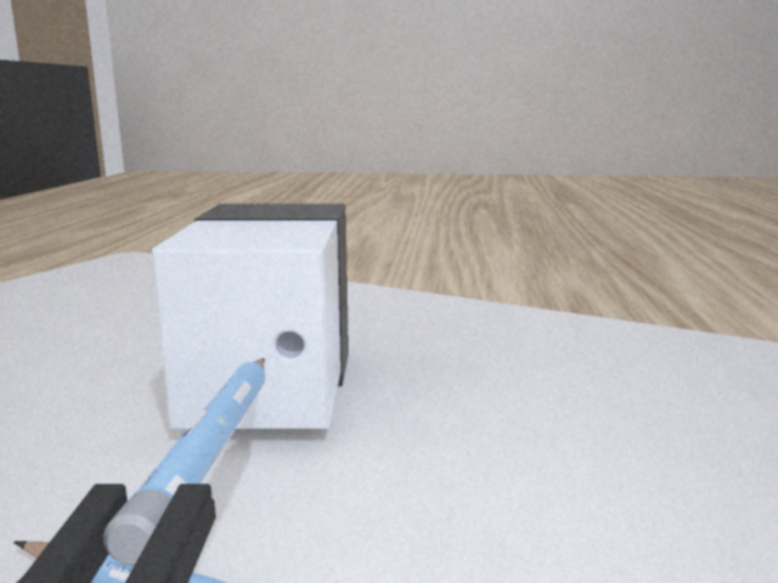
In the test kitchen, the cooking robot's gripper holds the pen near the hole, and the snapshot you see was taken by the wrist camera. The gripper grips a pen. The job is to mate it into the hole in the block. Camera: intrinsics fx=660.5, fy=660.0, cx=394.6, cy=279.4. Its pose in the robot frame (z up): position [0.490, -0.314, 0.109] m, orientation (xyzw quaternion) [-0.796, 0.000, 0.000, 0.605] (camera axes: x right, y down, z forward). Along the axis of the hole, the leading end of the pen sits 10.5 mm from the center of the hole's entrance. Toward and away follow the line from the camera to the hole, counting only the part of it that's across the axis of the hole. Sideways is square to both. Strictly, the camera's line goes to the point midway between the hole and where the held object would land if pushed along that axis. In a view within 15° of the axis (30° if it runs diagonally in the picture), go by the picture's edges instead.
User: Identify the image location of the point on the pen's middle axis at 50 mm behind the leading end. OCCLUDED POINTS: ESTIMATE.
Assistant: (217, 421)
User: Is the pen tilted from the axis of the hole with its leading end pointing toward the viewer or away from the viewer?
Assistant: Away
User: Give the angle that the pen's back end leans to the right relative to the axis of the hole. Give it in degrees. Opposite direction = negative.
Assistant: -2.9
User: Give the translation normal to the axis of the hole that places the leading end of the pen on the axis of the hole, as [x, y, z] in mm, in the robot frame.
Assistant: [6.0, 0.0, -0.1]
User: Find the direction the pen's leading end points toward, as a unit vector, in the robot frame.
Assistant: [0.00, 0.99, -0.11]
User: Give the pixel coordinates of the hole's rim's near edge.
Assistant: (295, 333)
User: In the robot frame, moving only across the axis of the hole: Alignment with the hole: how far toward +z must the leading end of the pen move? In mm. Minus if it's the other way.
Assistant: -0.1
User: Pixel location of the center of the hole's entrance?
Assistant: (289, 346)
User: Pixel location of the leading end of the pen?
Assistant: (263, 358)
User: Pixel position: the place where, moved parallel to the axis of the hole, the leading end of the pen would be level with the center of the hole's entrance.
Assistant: (269, 345)
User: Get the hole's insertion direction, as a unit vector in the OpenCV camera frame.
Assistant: [0.00, -0.27, 0.96]
